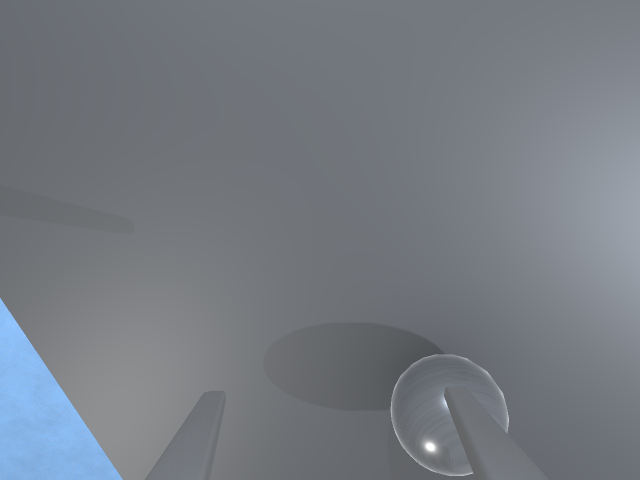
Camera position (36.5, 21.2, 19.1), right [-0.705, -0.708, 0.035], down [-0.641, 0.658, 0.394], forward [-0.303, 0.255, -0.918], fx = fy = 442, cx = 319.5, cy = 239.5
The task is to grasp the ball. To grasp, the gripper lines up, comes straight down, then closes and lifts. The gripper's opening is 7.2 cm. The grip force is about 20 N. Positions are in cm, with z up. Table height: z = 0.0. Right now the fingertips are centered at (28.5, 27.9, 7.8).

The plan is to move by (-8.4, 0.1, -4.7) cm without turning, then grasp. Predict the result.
It's held firmly, and lifts cleanly.
